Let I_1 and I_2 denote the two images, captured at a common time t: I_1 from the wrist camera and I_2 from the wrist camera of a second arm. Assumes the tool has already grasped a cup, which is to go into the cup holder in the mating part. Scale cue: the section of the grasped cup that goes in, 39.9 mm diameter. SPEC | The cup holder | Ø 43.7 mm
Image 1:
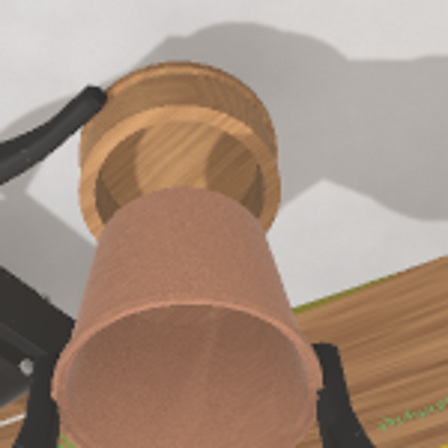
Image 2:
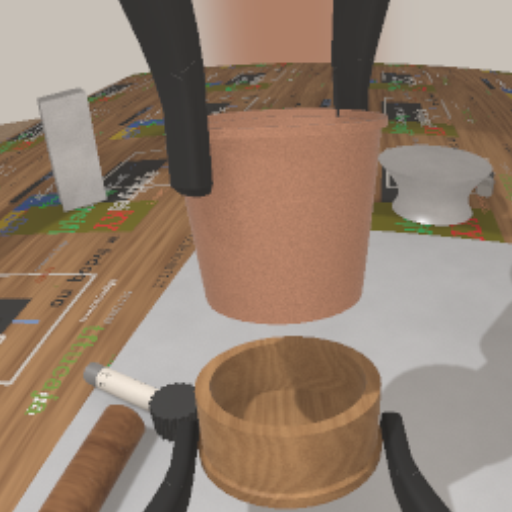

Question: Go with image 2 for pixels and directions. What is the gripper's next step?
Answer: It's lined up and straight, so guide it straight in.
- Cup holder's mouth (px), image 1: (179, 196)
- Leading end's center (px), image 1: (182, 260)
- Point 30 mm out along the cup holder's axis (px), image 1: (182, 268)
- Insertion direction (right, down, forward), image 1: [0.00, -0.59, 0.81]
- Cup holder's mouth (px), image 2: (287, 379)
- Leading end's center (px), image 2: (284, 290)
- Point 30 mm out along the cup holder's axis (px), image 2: (283, 278)
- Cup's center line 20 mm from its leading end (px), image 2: (280, 214)
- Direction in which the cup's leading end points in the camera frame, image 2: [0.05, 0.87, 0.49]
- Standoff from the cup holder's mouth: 26.9 mm
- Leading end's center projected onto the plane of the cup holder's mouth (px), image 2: (287, 379)
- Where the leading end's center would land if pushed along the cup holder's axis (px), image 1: (179, 196)
